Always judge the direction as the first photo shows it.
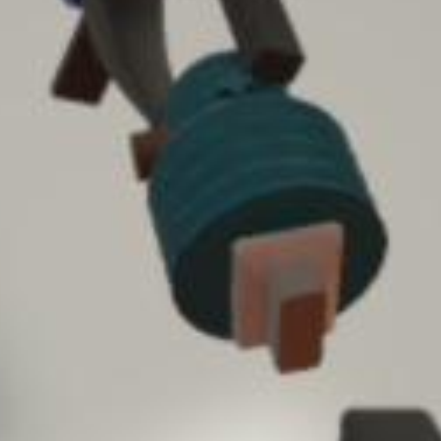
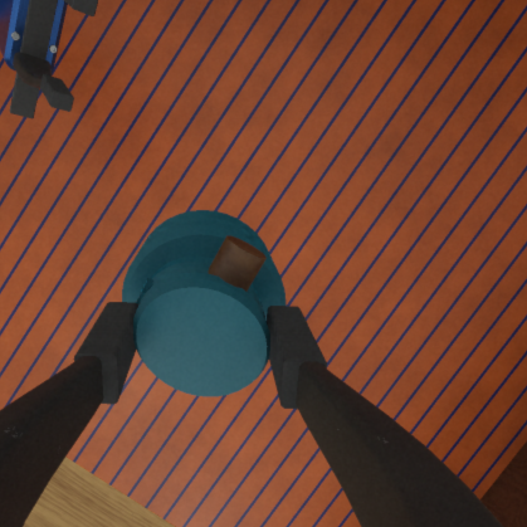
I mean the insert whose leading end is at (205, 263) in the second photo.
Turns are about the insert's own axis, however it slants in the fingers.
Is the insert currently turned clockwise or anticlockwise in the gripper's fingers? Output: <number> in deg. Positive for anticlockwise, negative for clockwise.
27

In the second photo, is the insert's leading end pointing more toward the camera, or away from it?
Away

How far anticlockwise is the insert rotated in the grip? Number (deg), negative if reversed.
27
